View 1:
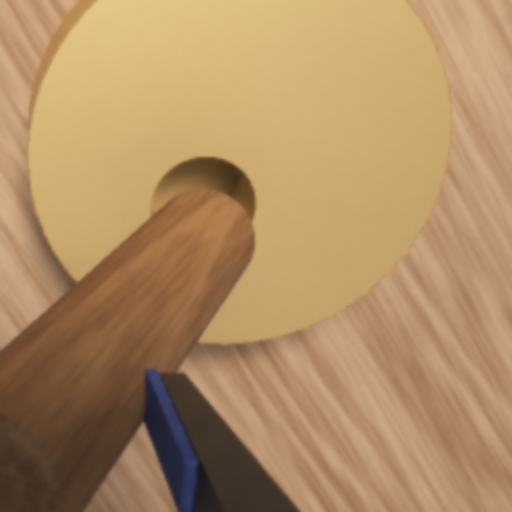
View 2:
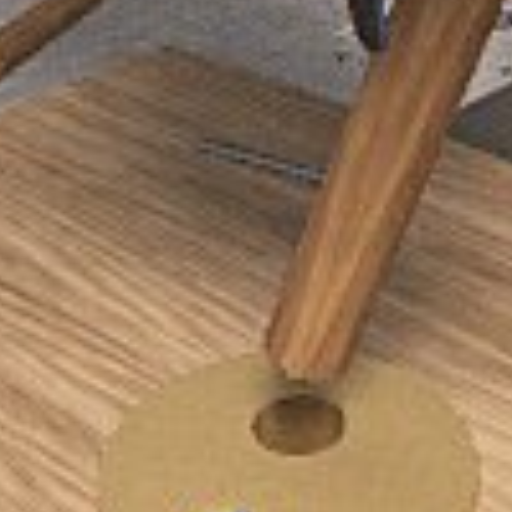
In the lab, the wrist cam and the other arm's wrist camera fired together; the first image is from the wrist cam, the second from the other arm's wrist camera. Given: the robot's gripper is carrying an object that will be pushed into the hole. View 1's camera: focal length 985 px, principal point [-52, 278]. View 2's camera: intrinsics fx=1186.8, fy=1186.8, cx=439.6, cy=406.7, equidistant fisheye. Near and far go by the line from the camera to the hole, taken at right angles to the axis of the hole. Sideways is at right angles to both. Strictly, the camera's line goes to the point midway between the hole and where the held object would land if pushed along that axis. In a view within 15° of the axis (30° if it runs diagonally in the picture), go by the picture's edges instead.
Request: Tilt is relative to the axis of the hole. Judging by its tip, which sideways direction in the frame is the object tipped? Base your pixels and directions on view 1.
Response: Right
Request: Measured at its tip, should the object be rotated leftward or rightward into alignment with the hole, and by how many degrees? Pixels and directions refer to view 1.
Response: Leftward, 18°
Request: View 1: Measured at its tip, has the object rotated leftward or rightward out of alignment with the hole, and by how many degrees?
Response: Rightward, 18°
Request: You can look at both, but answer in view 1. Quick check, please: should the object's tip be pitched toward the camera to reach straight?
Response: Yes
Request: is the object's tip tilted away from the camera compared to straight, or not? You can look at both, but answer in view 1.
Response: yes
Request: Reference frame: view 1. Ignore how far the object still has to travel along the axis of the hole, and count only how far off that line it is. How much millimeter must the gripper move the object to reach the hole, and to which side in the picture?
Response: 2.1 mm to the right
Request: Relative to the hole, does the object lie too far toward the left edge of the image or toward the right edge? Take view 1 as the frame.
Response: It lies too far toward the left edge.
